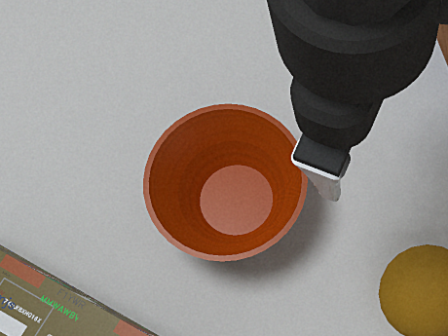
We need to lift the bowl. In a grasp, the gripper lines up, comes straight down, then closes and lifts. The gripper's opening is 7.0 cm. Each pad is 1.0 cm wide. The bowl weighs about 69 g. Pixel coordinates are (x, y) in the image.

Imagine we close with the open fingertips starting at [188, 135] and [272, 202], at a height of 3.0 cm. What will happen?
A finger hits the bowl on the way in.
